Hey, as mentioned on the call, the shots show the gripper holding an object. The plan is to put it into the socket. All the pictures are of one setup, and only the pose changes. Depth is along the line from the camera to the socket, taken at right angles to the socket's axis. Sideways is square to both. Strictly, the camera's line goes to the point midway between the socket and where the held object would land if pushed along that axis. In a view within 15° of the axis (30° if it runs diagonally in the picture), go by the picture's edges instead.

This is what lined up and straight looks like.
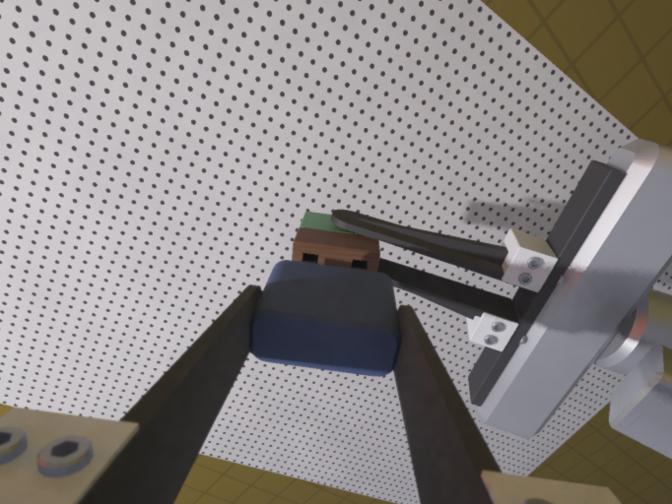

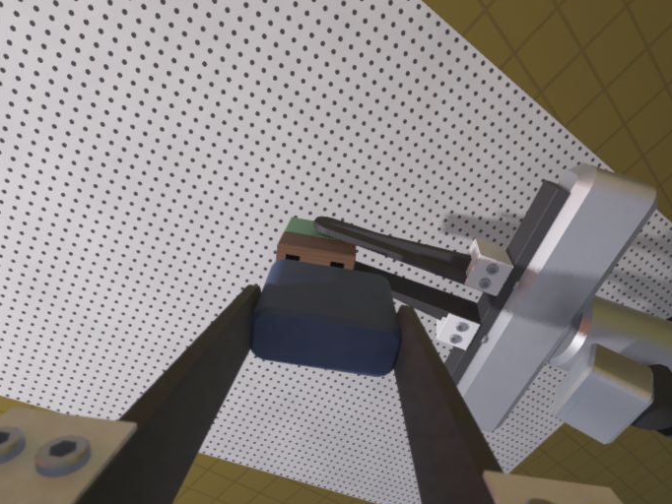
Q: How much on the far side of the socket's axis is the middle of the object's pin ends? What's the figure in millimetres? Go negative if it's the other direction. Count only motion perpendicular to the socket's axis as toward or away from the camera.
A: -8.4

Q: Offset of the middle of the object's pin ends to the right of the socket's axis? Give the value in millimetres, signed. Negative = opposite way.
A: 7.2

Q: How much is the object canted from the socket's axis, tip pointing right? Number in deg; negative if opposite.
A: -2.2

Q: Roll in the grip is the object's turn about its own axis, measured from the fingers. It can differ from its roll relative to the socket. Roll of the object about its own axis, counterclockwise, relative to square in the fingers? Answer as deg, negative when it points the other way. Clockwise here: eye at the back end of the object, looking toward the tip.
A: -2.9

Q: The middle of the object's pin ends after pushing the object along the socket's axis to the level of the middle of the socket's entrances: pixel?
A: (332,250)

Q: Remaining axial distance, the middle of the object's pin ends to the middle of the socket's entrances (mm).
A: 23.2 mm

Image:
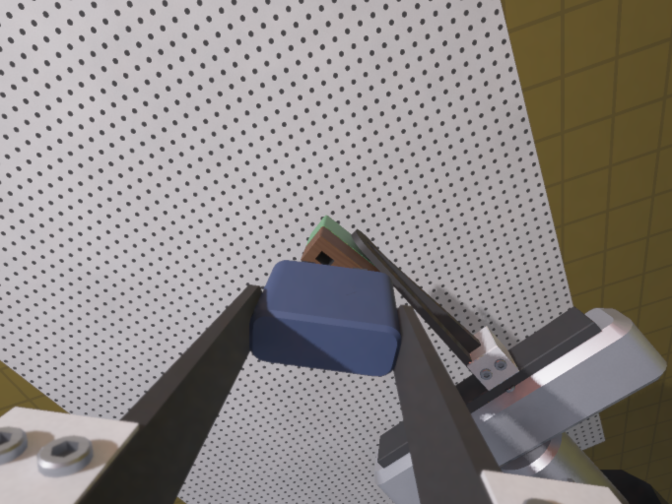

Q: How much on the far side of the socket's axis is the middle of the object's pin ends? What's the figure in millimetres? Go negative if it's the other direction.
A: -3.0

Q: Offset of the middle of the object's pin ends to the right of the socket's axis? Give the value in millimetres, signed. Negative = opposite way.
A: -4.9

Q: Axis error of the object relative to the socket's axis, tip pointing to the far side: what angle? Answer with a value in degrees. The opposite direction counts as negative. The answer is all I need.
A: -6.1

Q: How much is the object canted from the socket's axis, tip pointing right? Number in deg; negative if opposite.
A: 0.2

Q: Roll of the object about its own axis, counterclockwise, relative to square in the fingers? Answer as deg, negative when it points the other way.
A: 0.0

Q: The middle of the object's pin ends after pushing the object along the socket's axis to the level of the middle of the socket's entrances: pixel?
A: (334,267)

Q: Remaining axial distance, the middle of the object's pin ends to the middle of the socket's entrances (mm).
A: 1.2 mm

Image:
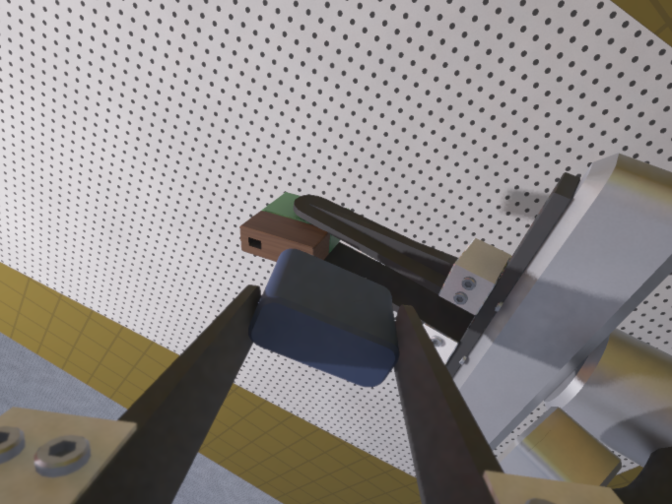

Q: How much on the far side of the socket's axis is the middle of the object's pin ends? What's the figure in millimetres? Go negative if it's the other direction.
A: -19.6

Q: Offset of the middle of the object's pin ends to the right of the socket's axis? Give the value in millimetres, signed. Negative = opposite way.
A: 24.4

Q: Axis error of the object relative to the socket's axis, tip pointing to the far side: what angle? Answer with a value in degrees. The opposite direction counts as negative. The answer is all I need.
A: 18.6

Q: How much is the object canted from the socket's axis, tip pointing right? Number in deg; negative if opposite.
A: -10.6

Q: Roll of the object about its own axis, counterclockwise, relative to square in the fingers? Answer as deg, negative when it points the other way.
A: -17.2

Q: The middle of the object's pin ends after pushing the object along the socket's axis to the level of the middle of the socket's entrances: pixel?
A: (338,263)

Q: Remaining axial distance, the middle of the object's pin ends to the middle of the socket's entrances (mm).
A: 4.6 mm

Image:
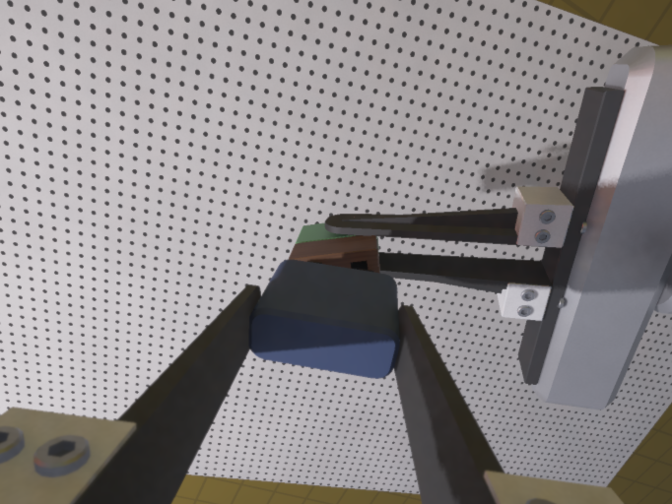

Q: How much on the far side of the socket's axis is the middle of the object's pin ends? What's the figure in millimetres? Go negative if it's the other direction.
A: -0.9

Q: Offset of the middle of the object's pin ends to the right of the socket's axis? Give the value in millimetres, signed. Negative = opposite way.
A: 2.7

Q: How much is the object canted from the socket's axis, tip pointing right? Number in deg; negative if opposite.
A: 2.1

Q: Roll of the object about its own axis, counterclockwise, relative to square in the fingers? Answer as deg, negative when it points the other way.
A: 0.0

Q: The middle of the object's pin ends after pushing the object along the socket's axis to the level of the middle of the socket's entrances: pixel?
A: (340,268)

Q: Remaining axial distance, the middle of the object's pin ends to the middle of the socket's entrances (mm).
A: 0.7 mm

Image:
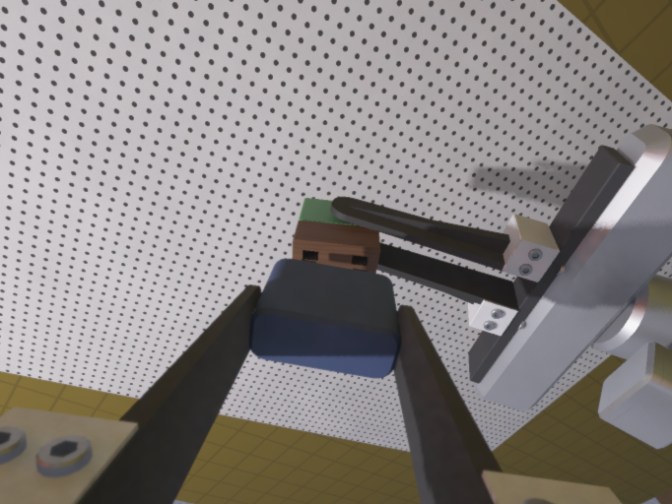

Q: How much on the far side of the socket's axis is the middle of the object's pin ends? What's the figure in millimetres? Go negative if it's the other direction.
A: -0.1

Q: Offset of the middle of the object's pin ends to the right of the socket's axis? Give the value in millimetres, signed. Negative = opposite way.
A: 0.0

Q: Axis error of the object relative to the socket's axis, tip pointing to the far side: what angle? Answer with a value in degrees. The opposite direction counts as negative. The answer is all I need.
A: 8.5

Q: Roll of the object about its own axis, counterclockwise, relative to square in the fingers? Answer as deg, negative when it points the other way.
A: -2.6

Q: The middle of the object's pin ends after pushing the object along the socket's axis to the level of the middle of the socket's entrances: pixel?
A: (335,257)

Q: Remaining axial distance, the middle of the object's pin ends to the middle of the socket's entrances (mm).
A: 8.6 mm
